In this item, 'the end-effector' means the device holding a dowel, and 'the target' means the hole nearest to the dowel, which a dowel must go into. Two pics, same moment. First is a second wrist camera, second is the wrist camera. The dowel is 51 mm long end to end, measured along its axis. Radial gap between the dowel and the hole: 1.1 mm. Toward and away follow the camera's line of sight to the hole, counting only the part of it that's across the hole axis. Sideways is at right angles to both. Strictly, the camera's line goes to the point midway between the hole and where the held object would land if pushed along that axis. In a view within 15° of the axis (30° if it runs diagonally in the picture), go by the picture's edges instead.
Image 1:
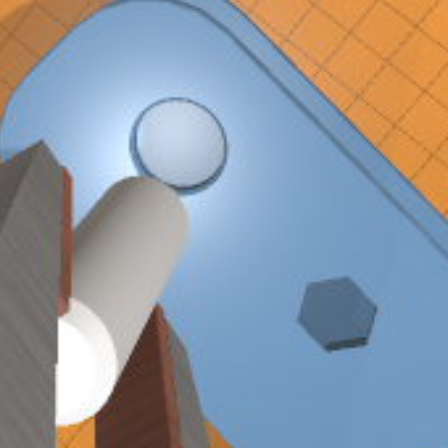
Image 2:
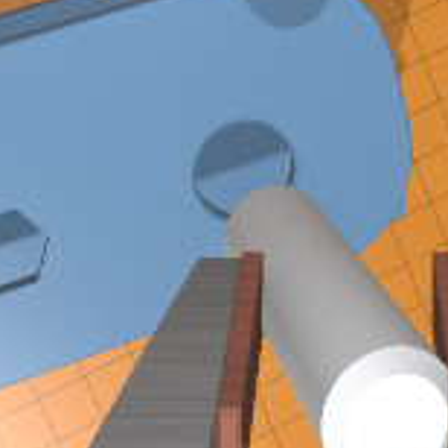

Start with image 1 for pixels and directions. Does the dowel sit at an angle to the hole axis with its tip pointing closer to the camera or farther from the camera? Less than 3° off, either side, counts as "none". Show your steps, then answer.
Tip at (144, 219)
30 mm back along its center line: (95, 292)
If it were straight, that would be at (100, 302)
The difference has a component of 6.0 px closer to the camera
At about 8.03 px/mm, that's 6.0 / 8.03 = 0.7 mm
Its rear end leans asin(0.7 / 30) = 1° that way, so its tip points farther from the camera
Answer: none
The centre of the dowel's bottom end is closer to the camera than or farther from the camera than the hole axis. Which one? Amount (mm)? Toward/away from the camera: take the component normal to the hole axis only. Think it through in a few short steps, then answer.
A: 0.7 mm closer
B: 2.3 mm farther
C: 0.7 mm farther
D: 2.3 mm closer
Image 1: tip at (144, 219), hole at (178, 146)
Image 2: tip at (271, 232), hole at (246, 171)
Let g be the gap along the axis, d the offset away from image 1's camera, and s the offset to the right in image 1
s ≈ 0.7 mm
In image 1 it looks 11.3 mm out along the axis: 0.3 g + 0.96 d - 0.01 s = 11.3
In image 2 it looks 8.3 mm out along the axis: 0.34 g - 0.94 d + 0.08 s = 8.3
Solving: g = 30.5 mm, d = 2.3 mm
Answer: B
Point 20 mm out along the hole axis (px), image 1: (159, 181)
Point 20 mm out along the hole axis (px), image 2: (270, 215)
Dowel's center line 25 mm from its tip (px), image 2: (322, 310)
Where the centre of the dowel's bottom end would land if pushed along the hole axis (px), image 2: (234, 162)
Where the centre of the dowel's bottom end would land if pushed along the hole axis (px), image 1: (175, 160)
